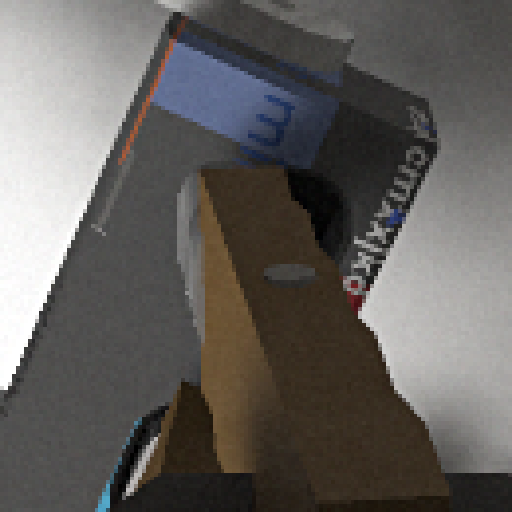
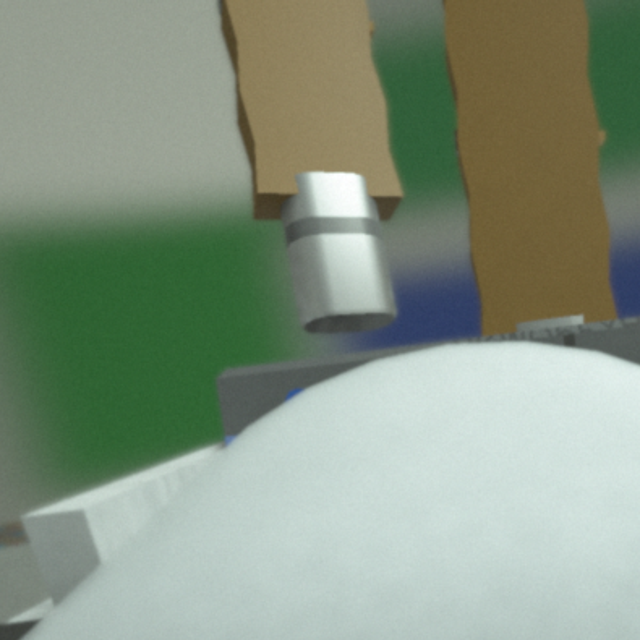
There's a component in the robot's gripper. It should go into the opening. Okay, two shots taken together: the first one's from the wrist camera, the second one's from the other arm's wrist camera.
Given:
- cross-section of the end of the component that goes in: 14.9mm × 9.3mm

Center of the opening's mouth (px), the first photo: (283, 247)
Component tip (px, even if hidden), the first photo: (222, 226)
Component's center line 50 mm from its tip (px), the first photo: (285, 402)
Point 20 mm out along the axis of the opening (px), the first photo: (276, 305)
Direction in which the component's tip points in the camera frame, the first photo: [-0.16, -0.25, 0.96]
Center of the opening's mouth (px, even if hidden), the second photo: (369, 364)
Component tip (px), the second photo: (350, 323)
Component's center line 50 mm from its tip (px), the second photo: (295, 20)
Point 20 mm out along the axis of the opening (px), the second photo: (352, 241)
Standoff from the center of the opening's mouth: 5.8 mm
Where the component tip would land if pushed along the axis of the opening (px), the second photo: (355, 361)
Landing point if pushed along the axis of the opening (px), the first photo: (225, 212)

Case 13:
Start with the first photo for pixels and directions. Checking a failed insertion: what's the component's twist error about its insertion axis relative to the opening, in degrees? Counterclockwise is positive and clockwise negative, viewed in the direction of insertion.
24°

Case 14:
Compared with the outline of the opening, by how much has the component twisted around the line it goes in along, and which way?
Anticlockwise, 24°.

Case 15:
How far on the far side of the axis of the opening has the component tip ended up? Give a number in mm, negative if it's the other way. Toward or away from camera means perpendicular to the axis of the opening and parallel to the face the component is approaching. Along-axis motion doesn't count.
-2.9

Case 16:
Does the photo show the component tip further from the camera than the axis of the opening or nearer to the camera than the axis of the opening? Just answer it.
Nearer

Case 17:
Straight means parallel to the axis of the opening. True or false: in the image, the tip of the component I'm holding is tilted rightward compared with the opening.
False

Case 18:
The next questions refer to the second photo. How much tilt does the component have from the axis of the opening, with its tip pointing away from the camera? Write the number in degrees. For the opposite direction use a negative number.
-9

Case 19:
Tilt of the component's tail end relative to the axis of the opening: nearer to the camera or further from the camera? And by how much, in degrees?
Further, 9°
